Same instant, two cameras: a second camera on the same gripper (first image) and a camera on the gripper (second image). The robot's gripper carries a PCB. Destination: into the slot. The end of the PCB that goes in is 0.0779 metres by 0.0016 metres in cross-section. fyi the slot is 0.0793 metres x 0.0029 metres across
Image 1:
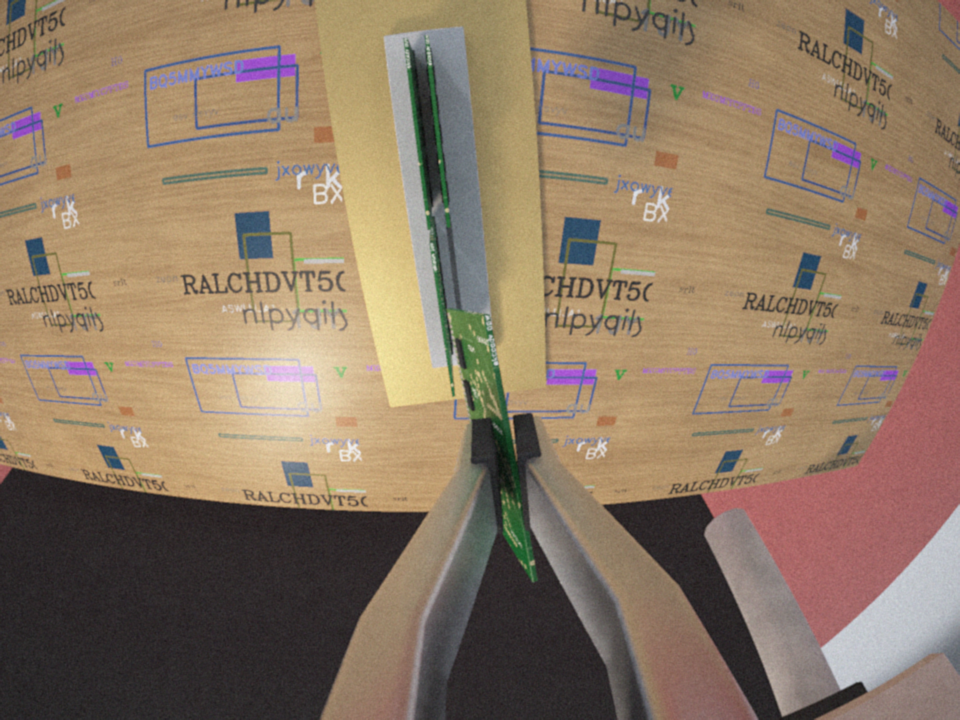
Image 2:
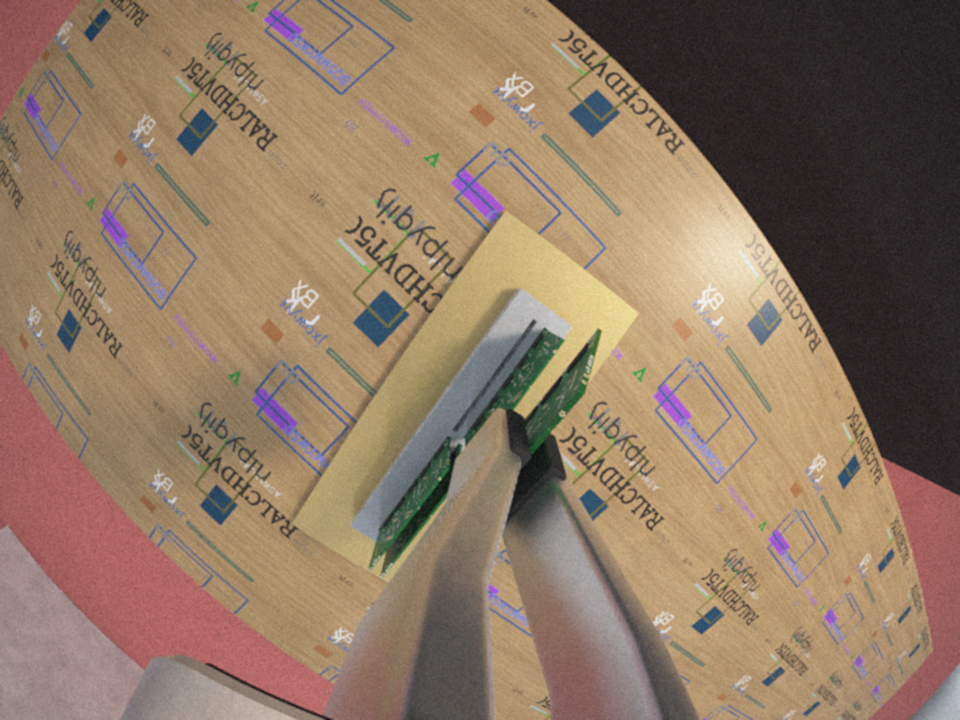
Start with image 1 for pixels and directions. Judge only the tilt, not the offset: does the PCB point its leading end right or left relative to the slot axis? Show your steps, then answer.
Leading end at [470, 415]
50 mm back along its center line: [513, 464]
If it were straight, that would be at [484, 526]
The difference has a component of 35.9 px right
At about 3.75 px/mm, that's 35.9 / 3.75 = 9.6 mm
Its tail end leans asin(9.6 / 50) = 11° that way, so its leading end points left
Answer: left
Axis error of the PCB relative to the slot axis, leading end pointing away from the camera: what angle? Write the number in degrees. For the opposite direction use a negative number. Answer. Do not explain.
+22
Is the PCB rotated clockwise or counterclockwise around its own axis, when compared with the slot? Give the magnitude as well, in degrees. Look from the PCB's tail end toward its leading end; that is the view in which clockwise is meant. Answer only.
counterclockwise, 2 degrees
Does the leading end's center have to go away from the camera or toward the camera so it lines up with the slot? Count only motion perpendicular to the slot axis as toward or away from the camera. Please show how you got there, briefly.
Image 1: leading end at [470, 415], slot at [456, 286]
Image 2: leading end at [534, 411], slot at [494, 377]
Let g be the gap along the axis, d the offset away from image 1's camera, and s the offset to the right in image 1
s ≈ -0.6 mm
In image 1 it looks 46.1 mm out along the axis: 0.38 g + 0.92 d = 46.1
In image 2 it looks 16.7 mm out along the axis: 0.22 g - 0.52 d - 0.82 s = 16.7
Solving: g = 97.2 mm, d = 10.0 mm
Answer: toward
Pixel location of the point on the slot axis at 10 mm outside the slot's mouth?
[457, 293]
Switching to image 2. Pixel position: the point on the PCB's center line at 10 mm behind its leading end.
[527, 423]
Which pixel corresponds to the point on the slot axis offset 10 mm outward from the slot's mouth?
[495, 380]
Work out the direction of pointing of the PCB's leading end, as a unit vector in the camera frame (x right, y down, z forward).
[0.32, -0.34, 0.88]
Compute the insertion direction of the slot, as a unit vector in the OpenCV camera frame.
[-0.05, -0.17, 0.98]
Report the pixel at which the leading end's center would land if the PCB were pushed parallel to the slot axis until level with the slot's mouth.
[505, 363]
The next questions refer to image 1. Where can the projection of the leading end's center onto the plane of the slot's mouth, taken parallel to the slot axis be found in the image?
[457, 303]
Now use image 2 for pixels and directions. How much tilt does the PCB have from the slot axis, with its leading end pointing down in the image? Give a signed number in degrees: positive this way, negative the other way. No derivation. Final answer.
-11
